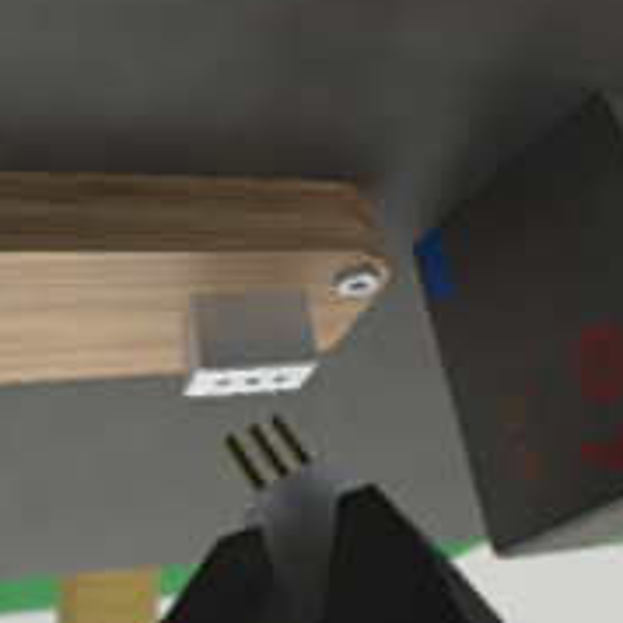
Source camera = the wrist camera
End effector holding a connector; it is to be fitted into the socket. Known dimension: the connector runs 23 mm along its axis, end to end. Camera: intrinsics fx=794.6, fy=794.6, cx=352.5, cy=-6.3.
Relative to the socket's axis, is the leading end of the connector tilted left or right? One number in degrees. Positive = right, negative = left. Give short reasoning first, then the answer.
Leading end at (251, 428)
10 mm back along its center line: (306, 507)
If it were straight, that would be at (262, 532)
The difference has a component of 46.3 px right
At about 9.82 px/mm, that's 46.3 / 9.82 = 4.7 mm
Its tail end leans asin(4.7 / 10) = 28° that way, so its leading end points left
=> -28
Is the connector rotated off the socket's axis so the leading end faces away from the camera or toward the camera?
Away
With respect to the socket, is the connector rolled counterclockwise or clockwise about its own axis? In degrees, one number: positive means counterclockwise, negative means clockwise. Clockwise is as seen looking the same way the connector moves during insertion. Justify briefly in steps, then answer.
Across its leading end, its midline runs from (224, 440) to (277, 416)
Matched to the socket, that would run from (220, 448) to (280, 409)
So it's rolled about 16° clockwise
=> -16
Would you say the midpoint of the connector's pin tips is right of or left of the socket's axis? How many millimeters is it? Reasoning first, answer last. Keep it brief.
Leading end at (251, 428), socket at (252, 381)
Gap along the axis ≈ 5.5 mm
Pushed straight in, it lands at (246, 377)
Its miss has a component of 5.2 px left
Scale that way ≈ 8.71 px/mm
Offset = 5.2 / 8.71 = 0.6 mm
=> Left, 0.6 mm
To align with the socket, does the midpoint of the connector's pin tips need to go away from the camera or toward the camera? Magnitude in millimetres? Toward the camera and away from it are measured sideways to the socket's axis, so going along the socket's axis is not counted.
Away, 1.5 mm
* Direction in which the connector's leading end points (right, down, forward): [-0.64, -0.51, 0.58]
